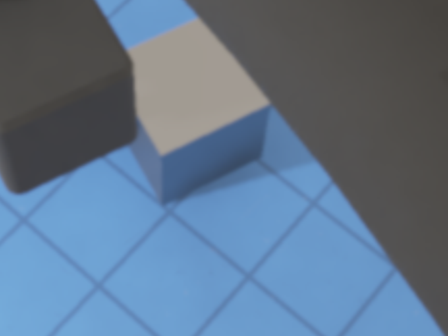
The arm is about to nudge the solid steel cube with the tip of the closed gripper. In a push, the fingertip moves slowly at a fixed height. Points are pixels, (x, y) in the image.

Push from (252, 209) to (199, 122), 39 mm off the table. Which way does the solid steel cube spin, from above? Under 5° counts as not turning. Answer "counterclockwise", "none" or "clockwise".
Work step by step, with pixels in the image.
In the image, it goes mostly up.
The center of mass is at (186, 110). Projected to the push's height, it's at (186, 102).
The push's line passes through the center of mass.
Pushing up, through the center of mass, slides it with almost no turn.
Answer: none
